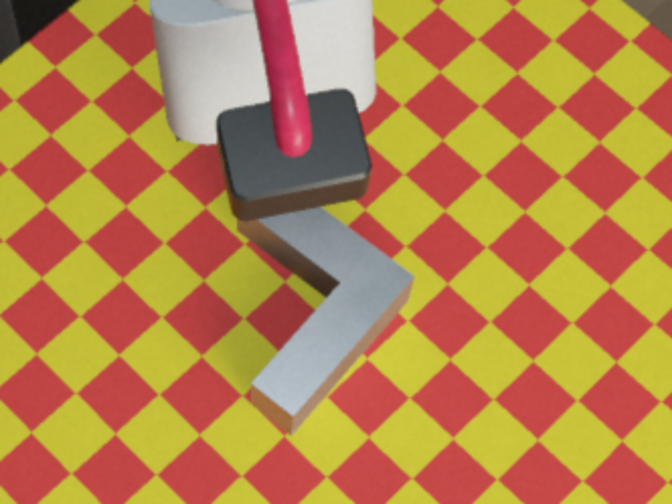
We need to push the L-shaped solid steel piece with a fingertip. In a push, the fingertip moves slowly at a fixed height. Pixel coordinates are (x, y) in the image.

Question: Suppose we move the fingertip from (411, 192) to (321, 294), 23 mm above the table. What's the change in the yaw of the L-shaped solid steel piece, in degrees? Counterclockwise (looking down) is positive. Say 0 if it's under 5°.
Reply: 0
